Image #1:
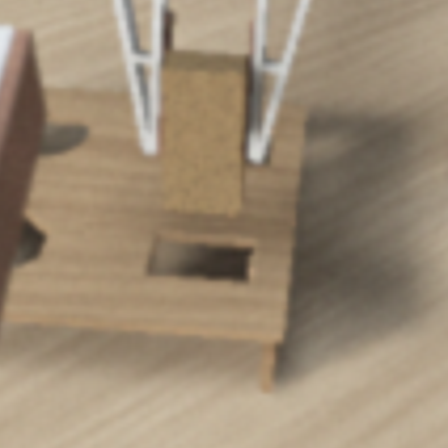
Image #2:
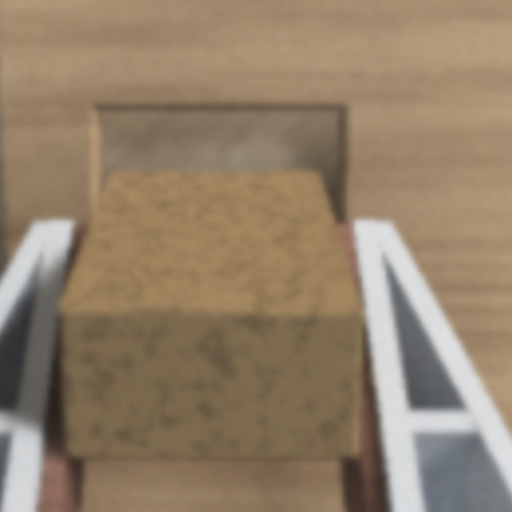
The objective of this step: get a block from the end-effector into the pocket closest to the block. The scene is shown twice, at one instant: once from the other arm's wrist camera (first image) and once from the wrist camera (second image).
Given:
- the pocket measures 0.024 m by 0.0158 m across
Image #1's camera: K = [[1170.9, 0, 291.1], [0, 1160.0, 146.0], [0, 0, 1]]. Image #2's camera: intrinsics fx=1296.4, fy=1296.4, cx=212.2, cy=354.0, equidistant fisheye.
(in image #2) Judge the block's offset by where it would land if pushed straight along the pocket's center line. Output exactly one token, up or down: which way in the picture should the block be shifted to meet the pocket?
down

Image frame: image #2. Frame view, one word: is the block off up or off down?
up

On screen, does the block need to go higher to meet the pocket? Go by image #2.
No
